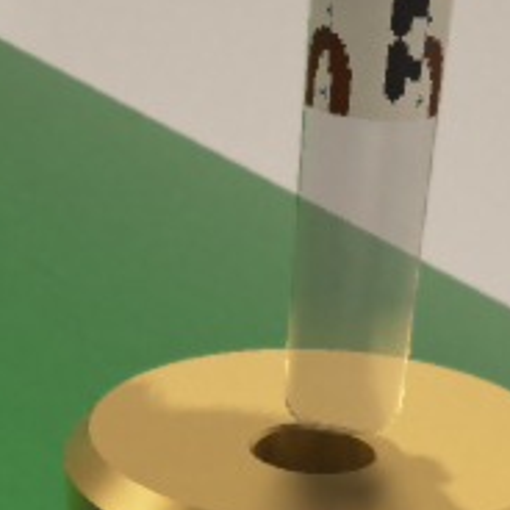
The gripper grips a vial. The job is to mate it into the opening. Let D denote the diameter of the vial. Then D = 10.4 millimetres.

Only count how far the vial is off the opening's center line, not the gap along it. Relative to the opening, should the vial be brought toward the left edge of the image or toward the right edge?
It should be brought toward the left edge.
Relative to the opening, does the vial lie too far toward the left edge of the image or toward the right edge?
It lies too far toward the right edge.
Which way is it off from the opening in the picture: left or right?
Right
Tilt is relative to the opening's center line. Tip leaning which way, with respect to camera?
Away from the camera.
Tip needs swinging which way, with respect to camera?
Toward the camera.
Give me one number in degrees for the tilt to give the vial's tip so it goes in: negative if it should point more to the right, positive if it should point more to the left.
-2°
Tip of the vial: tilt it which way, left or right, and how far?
2° to the right
